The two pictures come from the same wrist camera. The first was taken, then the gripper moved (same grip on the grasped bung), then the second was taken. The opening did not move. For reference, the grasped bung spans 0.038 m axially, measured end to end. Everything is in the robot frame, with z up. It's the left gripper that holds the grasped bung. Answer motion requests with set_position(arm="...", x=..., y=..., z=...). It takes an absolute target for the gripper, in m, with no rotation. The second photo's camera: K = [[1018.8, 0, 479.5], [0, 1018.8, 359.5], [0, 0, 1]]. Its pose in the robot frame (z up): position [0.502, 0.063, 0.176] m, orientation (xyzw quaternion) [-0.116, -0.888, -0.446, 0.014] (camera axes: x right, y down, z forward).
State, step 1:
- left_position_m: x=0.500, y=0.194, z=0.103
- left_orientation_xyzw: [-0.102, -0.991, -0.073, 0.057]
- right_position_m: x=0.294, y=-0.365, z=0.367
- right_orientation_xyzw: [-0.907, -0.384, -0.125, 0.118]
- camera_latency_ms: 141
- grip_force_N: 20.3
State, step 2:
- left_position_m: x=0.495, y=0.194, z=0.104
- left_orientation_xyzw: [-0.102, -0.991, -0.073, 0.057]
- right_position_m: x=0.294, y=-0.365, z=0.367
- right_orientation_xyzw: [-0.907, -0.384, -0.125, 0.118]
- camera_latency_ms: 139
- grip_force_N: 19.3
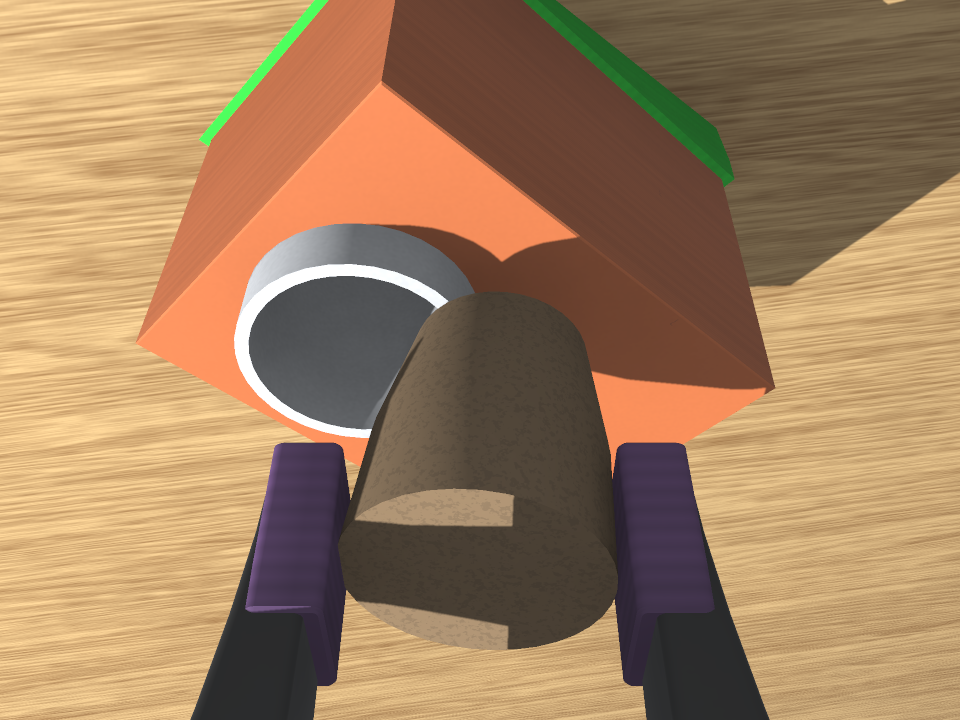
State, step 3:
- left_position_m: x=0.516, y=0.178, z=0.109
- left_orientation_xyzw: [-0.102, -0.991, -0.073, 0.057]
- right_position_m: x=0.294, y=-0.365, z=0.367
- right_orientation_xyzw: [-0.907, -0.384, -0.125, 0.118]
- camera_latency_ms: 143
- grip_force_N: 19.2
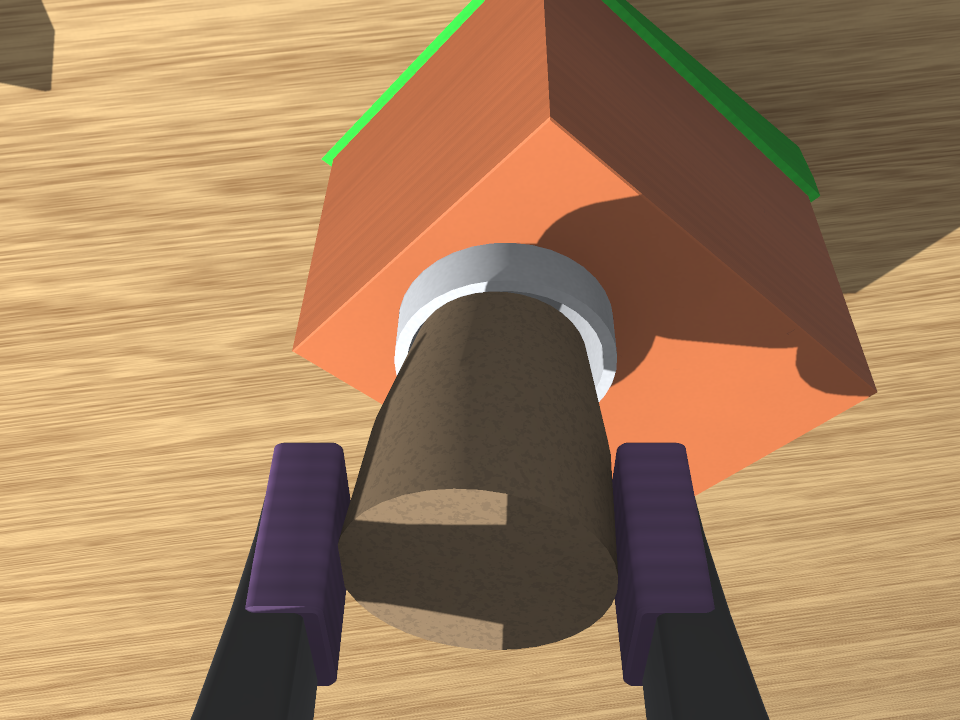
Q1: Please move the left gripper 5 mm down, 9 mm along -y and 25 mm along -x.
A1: set_position(arm="left", x=0.491, y=0.169, z=0.104)

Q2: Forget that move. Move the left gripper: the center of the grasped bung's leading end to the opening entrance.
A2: set_position(arm="left", x=0.517, y=0.195, z=0.098)

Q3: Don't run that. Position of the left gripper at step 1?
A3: x=0.500, y=0.194, z=0.103
